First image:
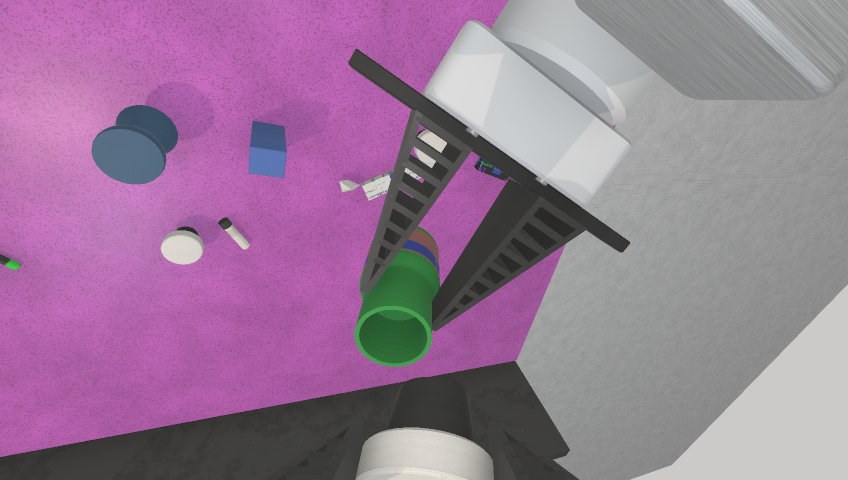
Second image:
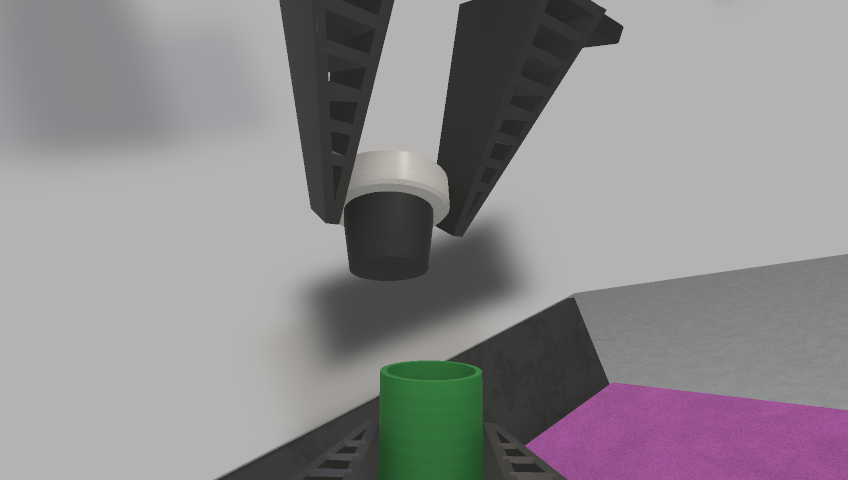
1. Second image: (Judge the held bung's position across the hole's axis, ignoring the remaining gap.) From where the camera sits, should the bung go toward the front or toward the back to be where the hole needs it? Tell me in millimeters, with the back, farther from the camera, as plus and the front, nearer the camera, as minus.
+9 mm

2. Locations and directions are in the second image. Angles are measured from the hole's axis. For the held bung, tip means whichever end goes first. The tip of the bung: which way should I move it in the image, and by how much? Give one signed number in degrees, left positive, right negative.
2°

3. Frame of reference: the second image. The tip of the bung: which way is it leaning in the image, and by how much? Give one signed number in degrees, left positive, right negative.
-2°

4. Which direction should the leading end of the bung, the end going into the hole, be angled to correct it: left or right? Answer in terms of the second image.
left

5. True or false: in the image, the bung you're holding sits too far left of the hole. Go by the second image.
True

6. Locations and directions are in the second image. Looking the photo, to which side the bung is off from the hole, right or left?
Left

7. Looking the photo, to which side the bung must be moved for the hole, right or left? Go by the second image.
Right

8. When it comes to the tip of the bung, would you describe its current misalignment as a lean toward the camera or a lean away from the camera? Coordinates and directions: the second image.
Toward

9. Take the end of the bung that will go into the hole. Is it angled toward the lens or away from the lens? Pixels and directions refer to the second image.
Toward the lens
